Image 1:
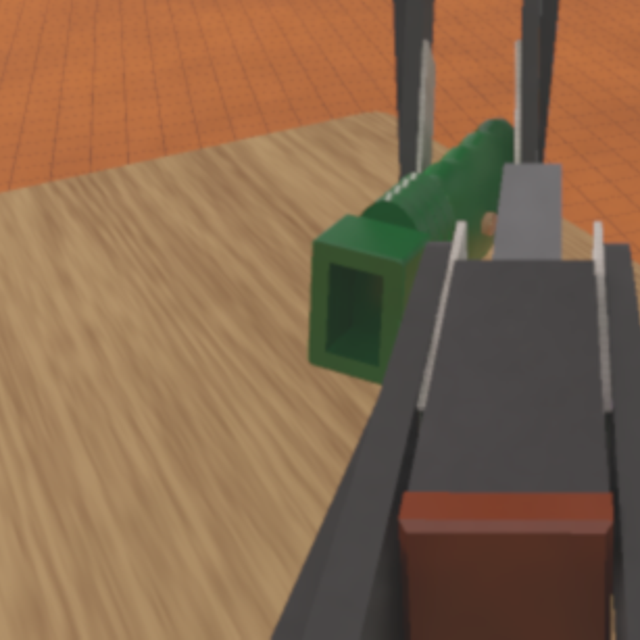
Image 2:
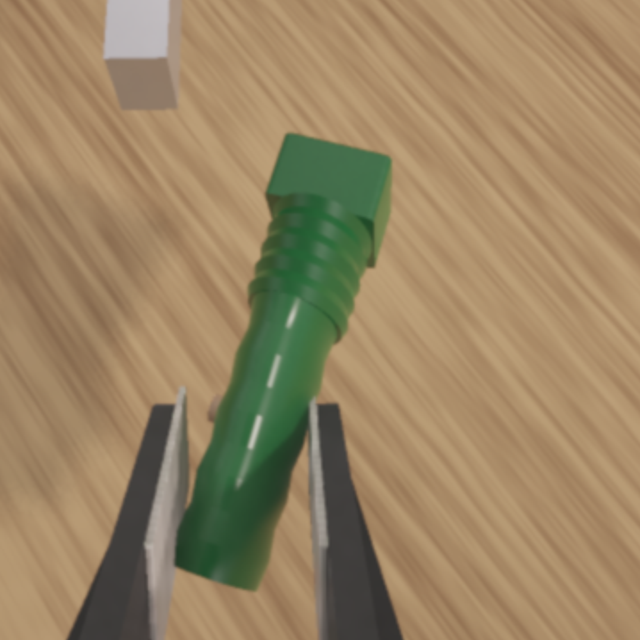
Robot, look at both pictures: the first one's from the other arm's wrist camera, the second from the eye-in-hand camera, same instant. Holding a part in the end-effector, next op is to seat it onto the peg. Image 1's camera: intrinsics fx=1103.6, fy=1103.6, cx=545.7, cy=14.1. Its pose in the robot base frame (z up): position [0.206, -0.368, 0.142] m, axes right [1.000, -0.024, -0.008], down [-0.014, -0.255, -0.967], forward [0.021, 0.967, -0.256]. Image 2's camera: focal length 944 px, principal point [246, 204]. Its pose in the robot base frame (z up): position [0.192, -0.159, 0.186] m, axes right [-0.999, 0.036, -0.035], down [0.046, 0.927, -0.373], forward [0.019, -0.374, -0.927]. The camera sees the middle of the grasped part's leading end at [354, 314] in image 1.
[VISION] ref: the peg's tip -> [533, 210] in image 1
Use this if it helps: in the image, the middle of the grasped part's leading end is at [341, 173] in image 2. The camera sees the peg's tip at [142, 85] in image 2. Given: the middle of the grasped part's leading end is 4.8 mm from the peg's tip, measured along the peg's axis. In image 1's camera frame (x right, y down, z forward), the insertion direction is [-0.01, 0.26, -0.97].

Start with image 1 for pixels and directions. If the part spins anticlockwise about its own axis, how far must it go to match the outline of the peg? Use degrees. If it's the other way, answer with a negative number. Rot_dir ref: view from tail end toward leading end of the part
-5.5
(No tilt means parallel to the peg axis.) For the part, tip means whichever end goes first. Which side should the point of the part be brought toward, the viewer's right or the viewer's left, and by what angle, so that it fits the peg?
The viewer's right, 17.9°
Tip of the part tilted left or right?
Left
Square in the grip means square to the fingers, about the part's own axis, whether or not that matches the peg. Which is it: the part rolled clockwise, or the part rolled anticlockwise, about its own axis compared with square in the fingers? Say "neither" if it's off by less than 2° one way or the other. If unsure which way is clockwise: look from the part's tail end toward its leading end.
Anticlockwise
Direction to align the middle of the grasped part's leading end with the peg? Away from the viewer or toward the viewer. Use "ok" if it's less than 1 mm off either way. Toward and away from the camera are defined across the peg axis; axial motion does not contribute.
Toward
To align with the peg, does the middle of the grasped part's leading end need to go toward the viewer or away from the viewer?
Toward
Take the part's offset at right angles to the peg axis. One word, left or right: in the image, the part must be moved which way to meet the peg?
right
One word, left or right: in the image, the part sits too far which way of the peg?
left
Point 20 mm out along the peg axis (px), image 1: [536, 156]
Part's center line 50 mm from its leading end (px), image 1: [478, 193]
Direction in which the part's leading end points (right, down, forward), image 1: [-0.32, 0.22, -0.92]
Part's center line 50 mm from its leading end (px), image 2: [238, 502]
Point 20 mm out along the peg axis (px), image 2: [136, 223]
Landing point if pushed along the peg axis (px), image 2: [339, 145]
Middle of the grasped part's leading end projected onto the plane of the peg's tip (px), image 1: [348, 331]
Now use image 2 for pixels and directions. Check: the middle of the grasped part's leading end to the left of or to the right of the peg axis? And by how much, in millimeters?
Right, 28 mm
